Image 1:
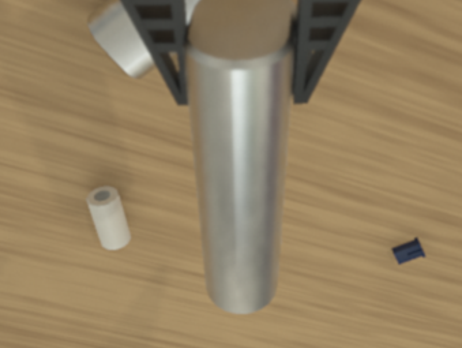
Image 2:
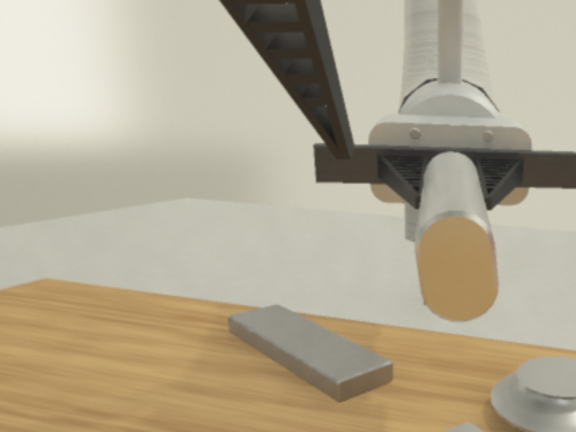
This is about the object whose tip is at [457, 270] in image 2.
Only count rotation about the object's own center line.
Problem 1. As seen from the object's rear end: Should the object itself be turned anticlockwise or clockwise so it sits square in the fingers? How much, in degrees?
anticlockwise, 8°
